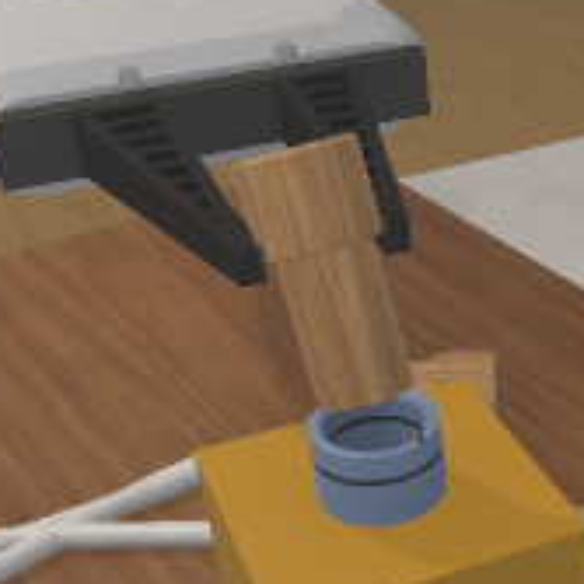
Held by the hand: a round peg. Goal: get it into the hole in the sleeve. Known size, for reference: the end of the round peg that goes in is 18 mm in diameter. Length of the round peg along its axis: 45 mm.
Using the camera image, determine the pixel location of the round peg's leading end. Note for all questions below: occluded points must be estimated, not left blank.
(367, 394)

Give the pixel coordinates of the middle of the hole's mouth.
(374, 420)

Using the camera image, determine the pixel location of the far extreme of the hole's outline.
(370, 394)

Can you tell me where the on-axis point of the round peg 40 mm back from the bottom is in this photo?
(303, 179)

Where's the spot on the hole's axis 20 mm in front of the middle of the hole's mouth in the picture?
(362, 325)

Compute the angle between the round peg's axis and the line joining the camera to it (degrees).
77.9°

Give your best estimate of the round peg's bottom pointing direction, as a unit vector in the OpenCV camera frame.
[0.23, 0.92, 0.32]

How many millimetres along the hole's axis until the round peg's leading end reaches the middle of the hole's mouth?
4 mm

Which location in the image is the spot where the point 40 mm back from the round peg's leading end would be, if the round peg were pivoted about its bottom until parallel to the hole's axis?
(342, 190)

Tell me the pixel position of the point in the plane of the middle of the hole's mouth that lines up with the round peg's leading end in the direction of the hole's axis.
(370, 414)

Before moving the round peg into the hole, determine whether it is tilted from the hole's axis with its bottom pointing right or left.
right

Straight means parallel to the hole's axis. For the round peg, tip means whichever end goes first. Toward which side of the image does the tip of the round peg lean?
Right

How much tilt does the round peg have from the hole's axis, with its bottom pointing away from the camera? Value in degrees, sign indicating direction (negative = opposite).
-19.1

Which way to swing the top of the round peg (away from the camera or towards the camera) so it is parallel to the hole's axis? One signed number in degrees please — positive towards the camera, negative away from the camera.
19.1
